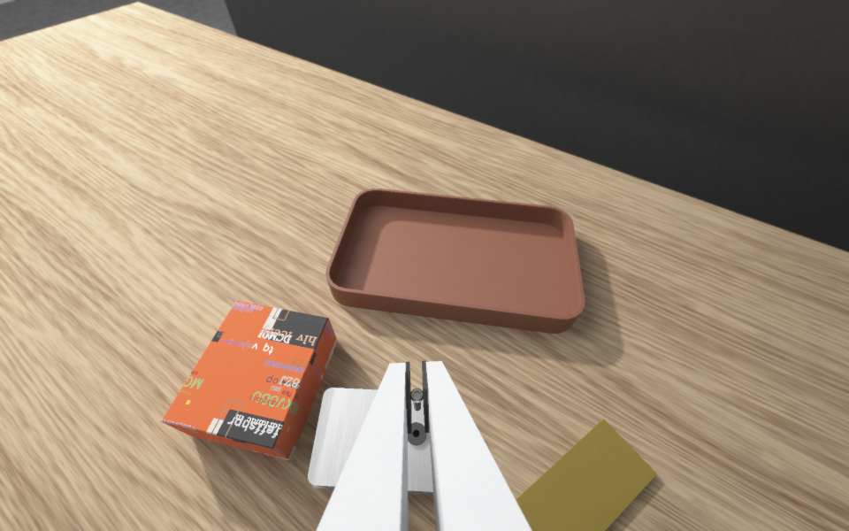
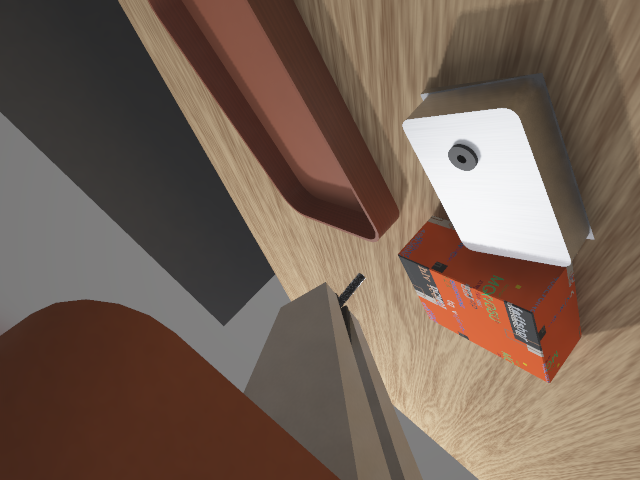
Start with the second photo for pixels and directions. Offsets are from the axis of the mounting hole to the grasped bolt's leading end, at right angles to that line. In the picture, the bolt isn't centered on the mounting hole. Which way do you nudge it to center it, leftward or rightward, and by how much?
Rightward, 1.0 mm
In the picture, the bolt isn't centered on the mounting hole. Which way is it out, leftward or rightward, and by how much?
Leftward, 1.0 mm
